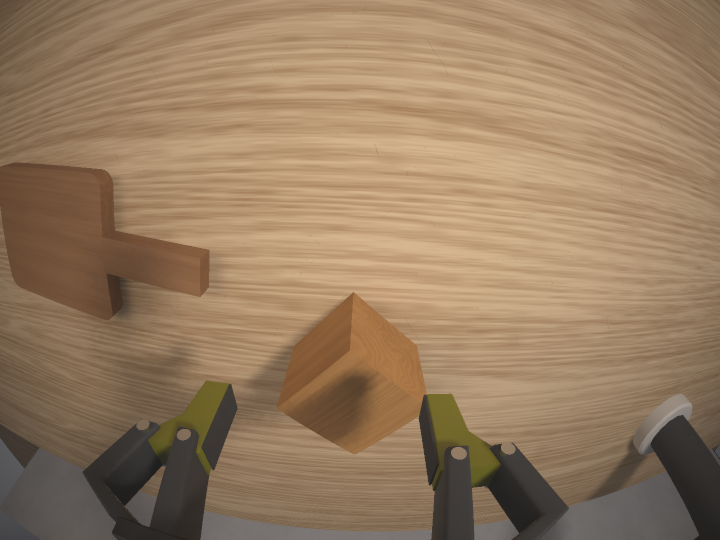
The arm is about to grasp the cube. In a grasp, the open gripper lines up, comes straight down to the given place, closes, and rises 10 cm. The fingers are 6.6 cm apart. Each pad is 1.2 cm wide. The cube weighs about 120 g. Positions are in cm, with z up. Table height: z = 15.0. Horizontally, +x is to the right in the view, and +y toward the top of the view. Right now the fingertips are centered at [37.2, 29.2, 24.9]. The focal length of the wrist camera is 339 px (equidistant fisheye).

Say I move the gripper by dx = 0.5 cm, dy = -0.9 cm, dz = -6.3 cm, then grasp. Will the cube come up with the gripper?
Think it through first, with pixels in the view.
Open fingertips: [284, 324] and [412, 329]
Their height above the table: 3.6 cm
Way in: clear.
The fingers overlap it by 2.2 cm from their tips.
They meet a corner or a slope.
That's too steep for friction to hold.
Answer: No.

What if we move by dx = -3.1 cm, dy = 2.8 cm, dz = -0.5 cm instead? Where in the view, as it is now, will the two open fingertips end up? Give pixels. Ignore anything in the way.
[147, 318] and [329, 333]

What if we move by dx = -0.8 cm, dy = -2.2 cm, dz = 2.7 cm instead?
[209, 487] and [399, 504]

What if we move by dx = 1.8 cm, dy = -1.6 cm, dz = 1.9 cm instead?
[280, 470] and [472, 472]

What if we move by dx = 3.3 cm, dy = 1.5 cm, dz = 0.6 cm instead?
[321, 381] and [526, 379]

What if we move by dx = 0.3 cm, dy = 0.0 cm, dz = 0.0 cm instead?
[241, 397] and [428, 406]

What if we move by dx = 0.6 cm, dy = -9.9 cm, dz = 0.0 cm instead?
[289, 516] and [409, 520]

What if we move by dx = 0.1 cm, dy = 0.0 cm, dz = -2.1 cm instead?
[253, 360] and [417, 368]

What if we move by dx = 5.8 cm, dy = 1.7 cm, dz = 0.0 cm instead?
[403, 367] and [578, 359]
